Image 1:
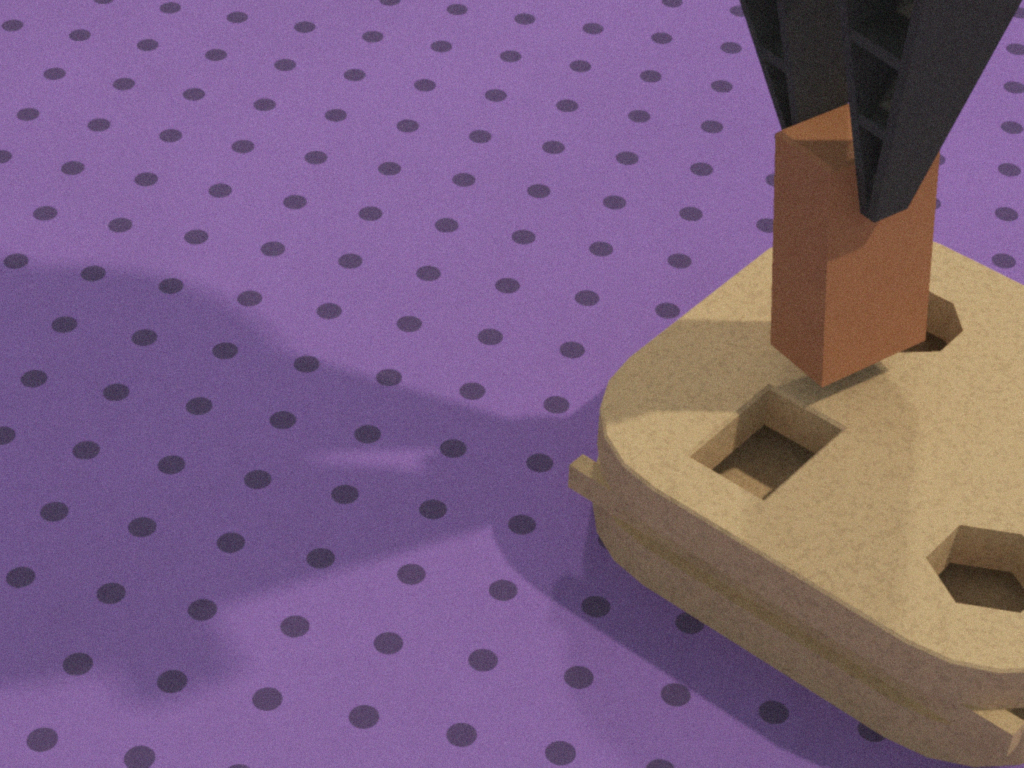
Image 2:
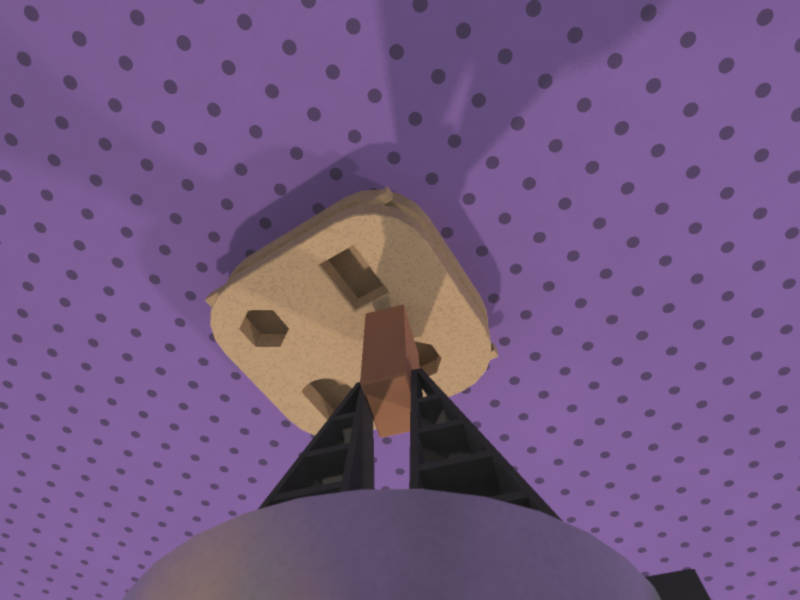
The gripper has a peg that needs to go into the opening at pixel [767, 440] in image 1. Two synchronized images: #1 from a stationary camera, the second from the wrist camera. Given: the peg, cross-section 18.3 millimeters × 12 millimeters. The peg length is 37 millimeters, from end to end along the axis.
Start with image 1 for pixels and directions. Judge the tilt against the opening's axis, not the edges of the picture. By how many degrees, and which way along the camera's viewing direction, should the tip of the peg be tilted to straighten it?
1.8° away from the camera
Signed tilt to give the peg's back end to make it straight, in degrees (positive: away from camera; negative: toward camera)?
-1.8°
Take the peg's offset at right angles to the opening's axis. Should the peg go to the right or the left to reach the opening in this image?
The left
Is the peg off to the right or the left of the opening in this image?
The right
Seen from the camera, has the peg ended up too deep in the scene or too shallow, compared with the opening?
Too deep
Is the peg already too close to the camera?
No
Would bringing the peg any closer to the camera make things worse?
No
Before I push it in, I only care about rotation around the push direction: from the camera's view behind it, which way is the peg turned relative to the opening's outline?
Clockwise
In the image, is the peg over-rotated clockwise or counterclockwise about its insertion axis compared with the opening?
clockwise
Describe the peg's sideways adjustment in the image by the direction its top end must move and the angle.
Right, 5.5°
